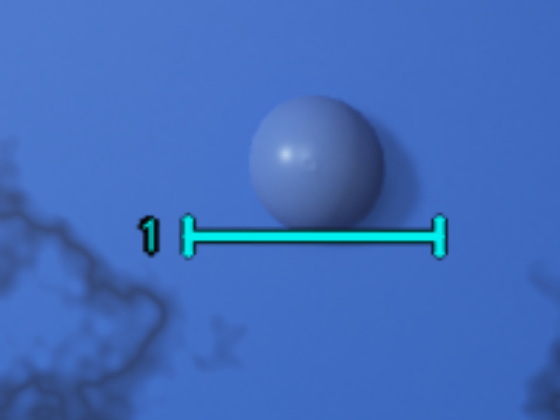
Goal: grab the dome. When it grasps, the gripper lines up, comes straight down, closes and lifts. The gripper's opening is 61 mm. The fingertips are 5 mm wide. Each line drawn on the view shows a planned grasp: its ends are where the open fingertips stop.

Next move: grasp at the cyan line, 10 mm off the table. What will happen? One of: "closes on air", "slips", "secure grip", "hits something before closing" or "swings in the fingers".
closes on air
